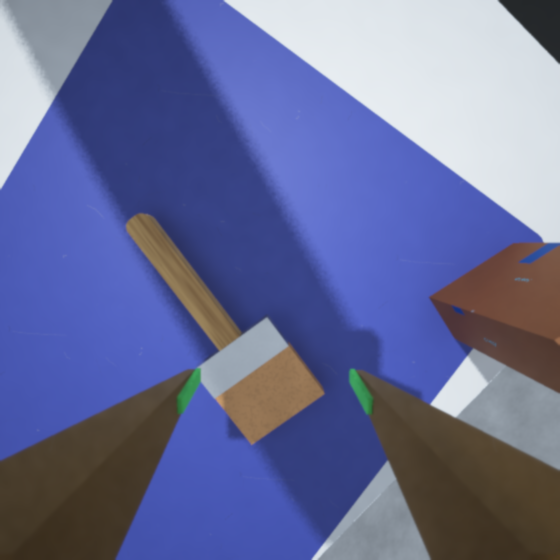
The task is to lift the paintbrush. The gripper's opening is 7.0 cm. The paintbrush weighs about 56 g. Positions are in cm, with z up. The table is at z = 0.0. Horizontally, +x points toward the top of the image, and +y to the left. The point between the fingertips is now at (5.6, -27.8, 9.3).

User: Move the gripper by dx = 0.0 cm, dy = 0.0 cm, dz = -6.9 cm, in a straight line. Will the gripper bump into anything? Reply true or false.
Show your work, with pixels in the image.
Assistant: Path of the gripper's tip: (275, 374) to (275, 335)
Height above the table: 9.3 cm to 2.4 cm
Nothing is in the way.
Answer: false

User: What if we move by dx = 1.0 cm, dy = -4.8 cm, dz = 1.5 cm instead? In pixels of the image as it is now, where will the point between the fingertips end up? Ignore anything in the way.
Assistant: (387, 364)

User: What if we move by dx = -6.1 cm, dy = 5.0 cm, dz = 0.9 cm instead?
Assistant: (167, 510)

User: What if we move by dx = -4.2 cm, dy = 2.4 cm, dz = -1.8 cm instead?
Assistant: (232, 436)

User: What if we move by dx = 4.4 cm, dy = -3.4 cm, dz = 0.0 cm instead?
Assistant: (348, 283)
